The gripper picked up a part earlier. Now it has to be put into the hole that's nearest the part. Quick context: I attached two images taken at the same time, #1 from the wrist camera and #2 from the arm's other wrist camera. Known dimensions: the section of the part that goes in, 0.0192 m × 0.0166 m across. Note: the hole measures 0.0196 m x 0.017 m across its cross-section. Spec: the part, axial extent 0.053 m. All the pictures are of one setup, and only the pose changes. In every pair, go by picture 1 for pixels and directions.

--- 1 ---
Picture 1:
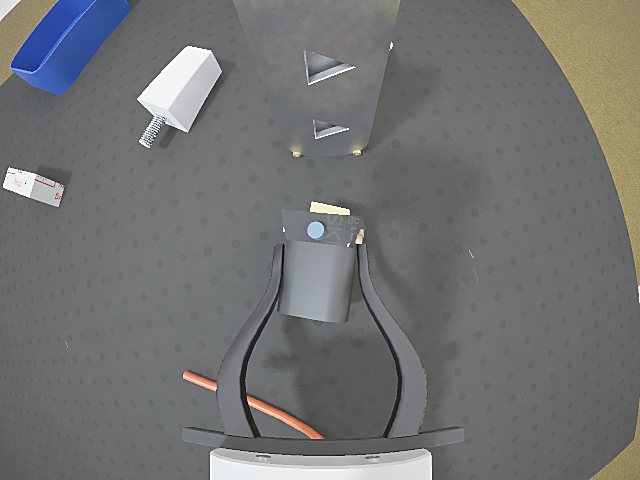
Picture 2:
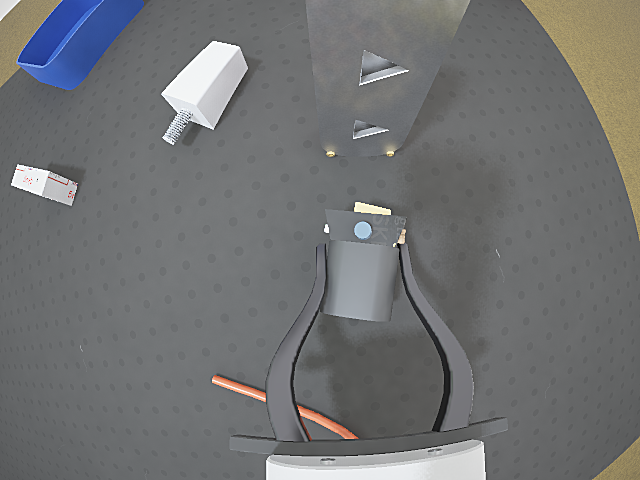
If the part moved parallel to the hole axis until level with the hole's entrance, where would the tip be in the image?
(326, 135)

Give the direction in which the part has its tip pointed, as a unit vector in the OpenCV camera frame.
[0.13, -0.98, 0.14]

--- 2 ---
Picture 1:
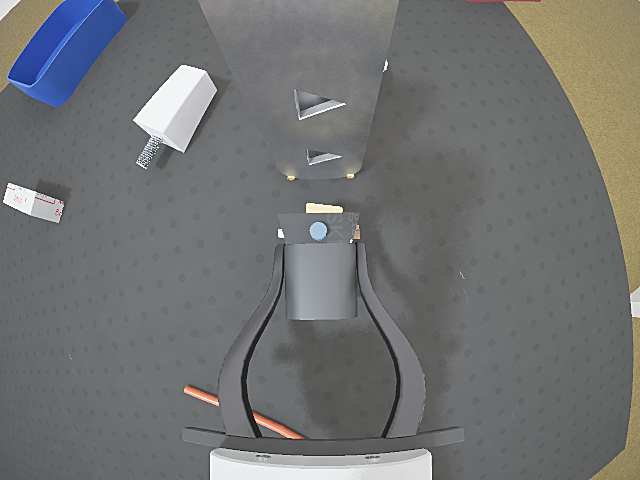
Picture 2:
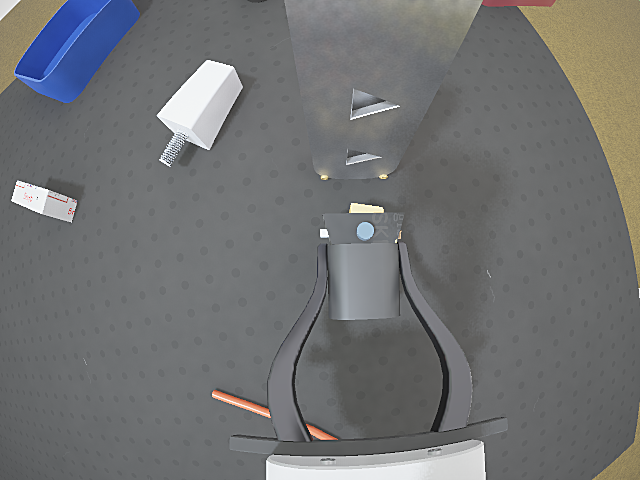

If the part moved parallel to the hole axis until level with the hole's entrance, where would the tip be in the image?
(318, 157)

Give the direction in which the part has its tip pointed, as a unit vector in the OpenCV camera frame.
[-0.02, -0.99, 0.15]
